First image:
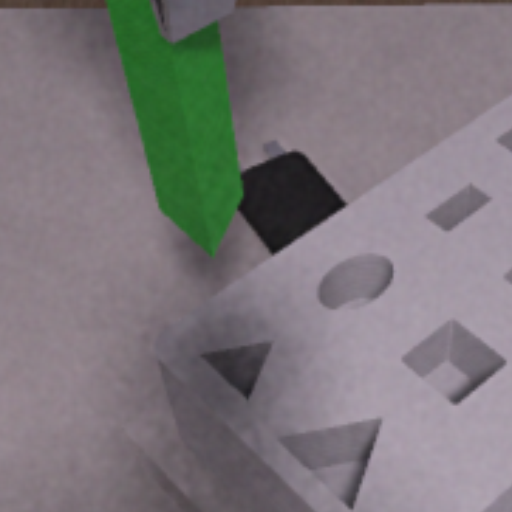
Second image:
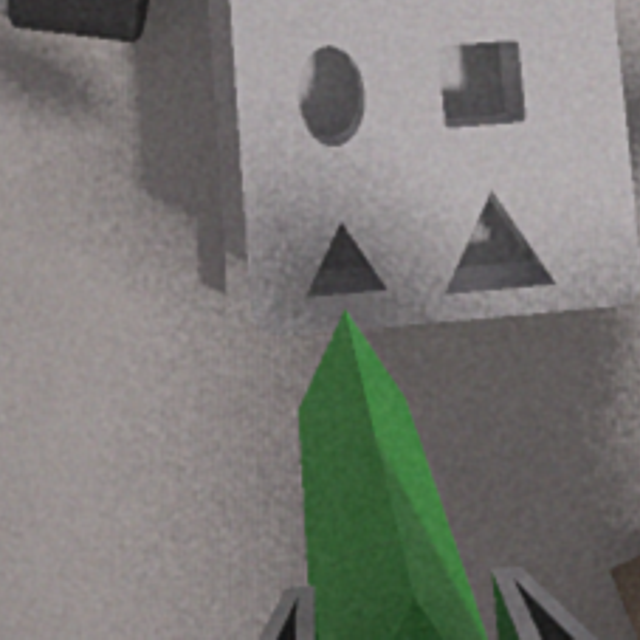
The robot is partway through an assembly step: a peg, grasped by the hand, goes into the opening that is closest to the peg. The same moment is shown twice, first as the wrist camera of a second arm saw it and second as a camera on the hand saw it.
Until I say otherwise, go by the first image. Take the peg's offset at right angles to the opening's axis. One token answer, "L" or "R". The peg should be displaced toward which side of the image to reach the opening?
R
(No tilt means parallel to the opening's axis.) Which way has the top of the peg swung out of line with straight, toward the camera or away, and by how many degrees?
Toward the camera, 2°
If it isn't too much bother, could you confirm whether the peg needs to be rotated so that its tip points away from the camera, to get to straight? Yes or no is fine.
No
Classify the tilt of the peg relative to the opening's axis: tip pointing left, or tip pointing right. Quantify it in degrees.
1° right
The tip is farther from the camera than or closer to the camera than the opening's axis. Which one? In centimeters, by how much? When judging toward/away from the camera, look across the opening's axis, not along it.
0.18 cm farther
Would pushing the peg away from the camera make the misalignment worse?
Yes
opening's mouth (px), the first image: [240, 364]
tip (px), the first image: [205, 220]
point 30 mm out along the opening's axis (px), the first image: [230, 304]
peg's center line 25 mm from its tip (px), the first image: [191, 150]
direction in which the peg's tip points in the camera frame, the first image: [0.01, 0.53, 0.85]
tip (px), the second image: [349, 371]
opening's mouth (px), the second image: [344, 269]
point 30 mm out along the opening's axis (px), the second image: [351, 306]
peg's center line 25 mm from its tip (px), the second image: [363, 440]
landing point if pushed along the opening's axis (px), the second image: [335, 275]
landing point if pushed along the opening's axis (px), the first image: [231, 361]
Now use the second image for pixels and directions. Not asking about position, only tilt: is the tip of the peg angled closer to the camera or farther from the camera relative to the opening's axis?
closer
